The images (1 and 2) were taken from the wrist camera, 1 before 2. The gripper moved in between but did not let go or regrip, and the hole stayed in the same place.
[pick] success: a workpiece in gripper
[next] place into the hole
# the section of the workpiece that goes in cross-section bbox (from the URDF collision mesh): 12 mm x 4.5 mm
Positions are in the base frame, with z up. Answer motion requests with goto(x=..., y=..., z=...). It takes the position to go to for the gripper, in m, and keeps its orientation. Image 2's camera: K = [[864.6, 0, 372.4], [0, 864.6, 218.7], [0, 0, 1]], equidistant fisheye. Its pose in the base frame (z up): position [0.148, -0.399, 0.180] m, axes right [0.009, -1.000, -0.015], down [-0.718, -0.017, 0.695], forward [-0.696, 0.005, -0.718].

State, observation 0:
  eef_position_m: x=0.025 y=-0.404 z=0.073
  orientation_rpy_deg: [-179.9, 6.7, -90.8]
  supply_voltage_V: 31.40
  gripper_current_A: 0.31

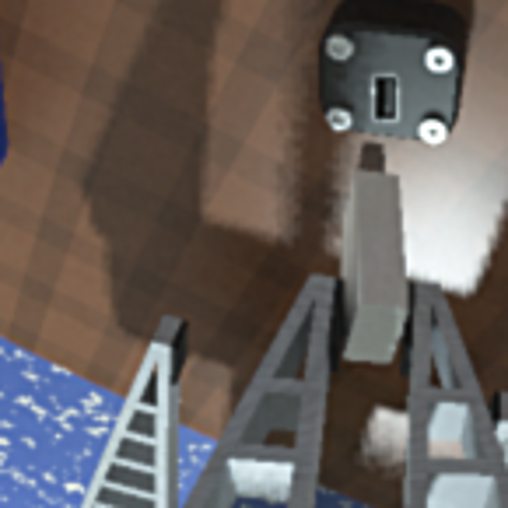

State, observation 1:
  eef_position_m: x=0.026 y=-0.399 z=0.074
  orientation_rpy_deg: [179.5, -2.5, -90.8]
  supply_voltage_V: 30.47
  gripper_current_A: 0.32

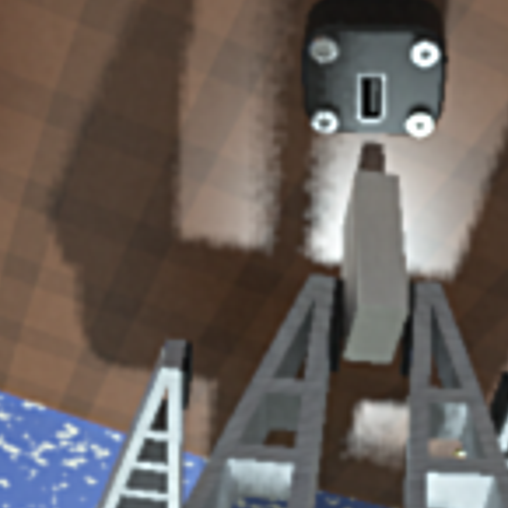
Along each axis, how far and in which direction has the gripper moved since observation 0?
x=0.001 y=0.005 z=0.001
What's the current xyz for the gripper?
x=0.026 y=-0.399 z=0.074
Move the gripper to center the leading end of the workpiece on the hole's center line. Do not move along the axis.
goto(x=0.028, y=-0.399, z=0.074)
